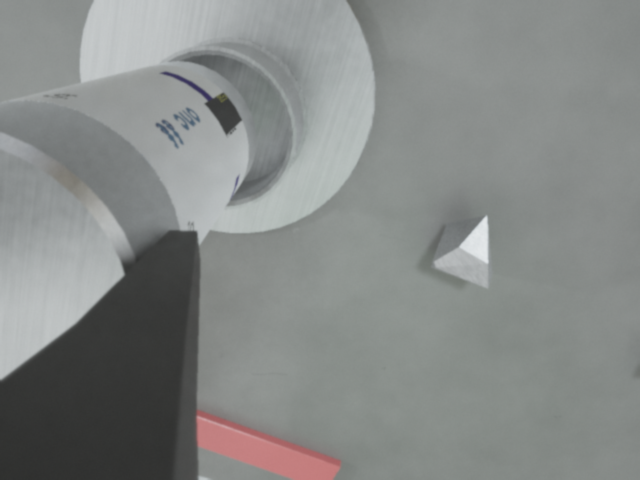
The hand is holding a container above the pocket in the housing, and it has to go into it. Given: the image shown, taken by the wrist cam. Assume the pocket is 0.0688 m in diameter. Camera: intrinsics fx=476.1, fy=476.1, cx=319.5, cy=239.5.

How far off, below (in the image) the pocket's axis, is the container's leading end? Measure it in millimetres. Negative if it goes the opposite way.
-2.4
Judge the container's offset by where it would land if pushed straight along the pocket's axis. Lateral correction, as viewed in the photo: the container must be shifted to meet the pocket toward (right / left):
Right
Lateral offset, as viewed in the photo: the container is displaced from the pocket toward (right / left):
Left
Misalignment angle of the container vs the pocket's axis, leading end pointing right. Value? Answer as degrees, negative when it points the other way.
0
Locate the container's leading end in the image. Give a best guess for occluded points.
(188, 134)
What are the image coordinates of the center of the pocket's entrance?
(215, 133)
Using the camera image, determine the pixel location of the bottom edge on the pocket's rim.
(221, 202)
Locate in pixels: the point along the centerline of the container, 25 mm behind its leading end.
(168, 149)
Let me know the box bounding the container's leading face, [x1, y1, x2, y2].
[124, 66, 252, 196]
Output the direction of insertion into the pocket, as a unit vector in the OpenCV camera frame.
[0.06, -0.42, 0.90]
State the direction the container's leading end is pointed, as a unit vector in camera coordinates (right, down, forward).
[0.06, -0.42, 0.90]
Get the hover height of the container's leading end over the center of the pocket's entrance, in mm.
13.4
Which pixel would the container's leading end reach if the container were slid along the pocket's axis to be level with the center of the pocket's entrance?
(197, 128)
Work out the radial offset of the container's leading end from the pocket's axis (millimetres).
8.5
